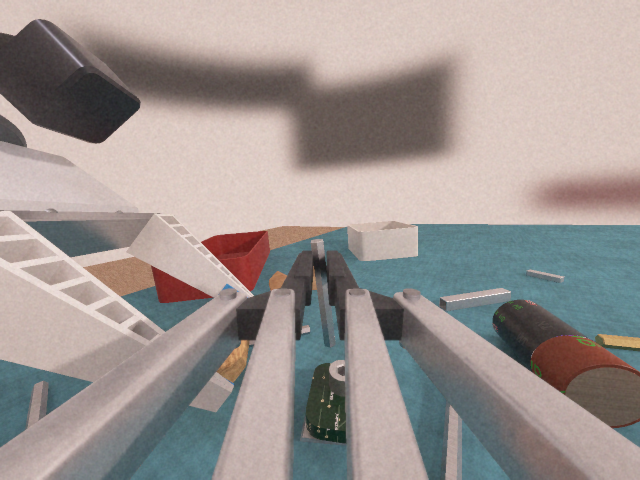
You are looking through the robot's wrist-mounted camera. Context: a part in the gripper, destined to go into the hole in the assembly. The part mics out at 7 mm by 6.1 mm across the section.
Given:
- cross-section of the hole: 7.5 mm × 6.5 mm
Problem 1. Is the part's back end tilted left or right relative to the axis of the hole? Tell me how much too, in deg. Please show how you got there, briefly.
Tip at (330, 343)
50 mm back along its center line: (319, 257)
If it were straight, that would be at (330, 255)
The difference has a component of 11.6 px left
At about 1.99 px/mm, that's 11.6 / 1.99 = 5.8 mm
Its back end leans asin(5.8 / 50) = 7° that way, so its tip points right
Answer: Left, 7°
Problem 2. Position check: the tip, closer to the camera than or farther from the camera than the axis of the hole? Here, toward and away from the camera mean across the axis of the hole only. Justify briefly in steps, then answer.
Tip at (330, 343), hole at (343, 369)
Gap along the axis ≈ 14.0 mm
Pushed straight in, it lands at (329, 366)
Its miss has a component of 2.9 px farther from the camera
Scale that way ≈ 1.36 px/mm
Offset = 2.9 / 1.36 = 2.1 mm
Answer: Farther
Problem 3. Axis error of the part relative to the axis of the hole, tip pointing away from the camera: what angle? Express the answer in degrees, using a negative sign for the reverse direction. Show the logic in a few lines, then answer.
If it were straight, the part would be seen about 54° from end-on
It's seen about 51° from end-on
Its back end leans 54 - 51 = 3° closer to the camera, so its tip points farther from the camera
Answer: 3
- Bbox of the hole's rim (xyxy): [337, 365, 349, 374]
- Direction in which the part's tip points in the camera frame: [0.12, 0.96, 0.24]
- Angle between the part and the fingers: 88°
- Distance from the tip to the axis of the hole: 7.7 mm
